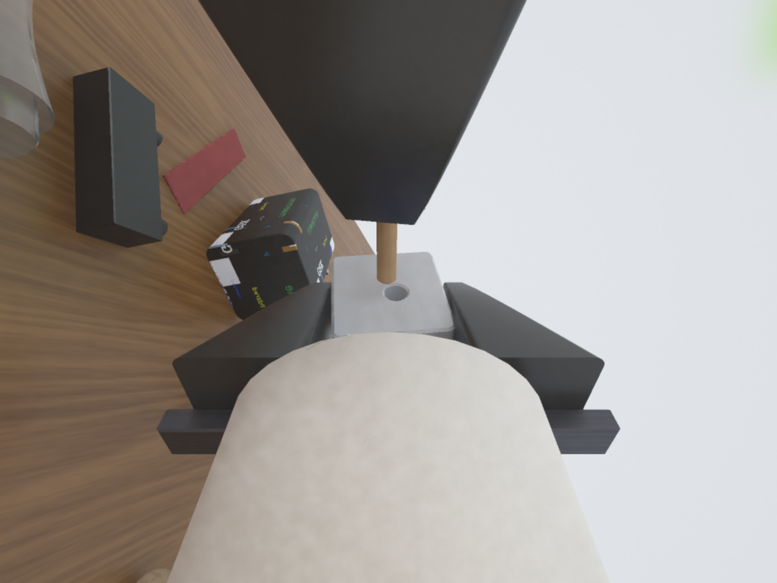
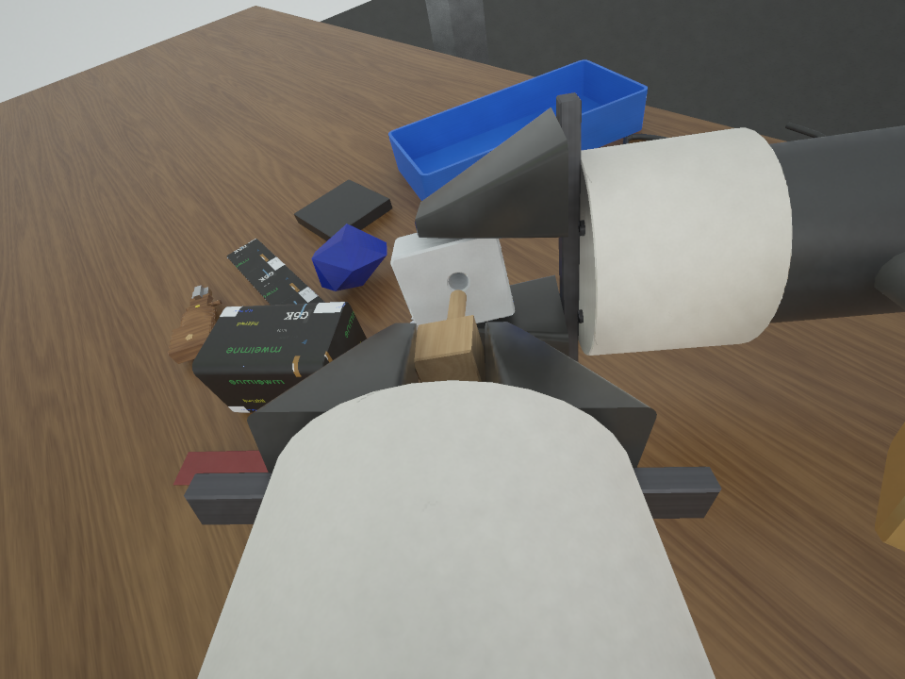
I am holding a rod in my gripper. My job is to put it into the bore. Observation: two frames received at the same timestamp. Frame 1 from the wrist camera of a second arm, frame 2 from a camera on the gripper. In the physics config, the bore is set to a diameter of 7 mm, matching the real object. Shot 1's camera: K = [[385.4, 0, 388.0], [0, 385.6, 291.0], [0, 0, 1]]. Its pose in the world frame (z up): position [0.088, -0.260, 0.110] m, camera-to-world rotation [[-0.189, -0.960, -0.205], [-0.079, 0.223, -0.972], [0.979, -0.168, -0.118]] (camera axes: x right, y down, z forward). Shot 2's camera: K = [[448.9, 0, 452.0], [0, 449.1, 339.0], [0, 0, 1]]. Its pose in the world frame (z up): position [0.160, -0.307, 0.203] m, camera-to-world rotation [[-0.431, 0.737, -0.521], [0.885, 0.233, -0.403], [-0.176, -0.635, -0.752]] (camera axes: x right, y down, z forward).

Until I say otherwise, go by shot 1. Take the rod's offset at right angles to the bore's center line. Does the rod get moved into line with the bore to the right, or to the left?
right
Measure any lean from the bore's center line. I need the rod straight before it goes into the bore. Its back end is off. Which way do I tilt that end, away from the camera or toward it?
Toward the camera.
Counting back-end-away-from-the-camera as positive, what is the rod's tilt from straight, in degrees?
4.8 degrees
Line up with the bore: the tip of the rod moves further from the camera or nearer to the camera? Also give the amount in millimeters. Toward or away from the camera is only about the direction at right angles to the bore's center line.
0.5 mm nearer
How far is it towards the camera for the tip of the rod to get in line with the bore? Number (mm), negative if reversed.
0.5
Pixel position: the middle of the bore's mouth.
(395, 291)
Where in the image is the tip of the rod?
(386, 279)
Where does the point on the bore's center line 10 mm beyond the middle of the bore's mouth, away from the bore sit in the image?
(396, 265)
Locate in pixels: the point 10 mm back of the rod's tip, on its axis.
(386, 250)
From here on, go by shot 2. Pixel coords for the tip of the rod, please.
(458, 295)
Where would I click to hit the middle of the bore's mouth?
(458, 282)
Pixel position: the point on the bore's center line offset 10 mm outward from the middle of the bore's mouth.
(459, 297)
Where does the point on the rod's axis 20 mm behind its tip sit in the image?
(454, 331)
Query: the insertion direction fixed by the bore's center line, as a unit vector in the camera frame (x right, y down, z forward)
[-0.01, -0.61, 0.80]
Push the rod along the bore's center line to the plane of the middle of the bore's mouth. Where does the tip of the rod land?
(458, 289)
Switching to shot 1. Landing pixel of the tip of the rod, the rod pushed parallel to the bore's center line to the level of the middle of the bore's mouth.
(386, 290)
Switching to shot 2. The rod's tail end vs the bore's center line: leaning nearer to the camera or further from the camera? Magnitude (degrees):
0.5 degrees further
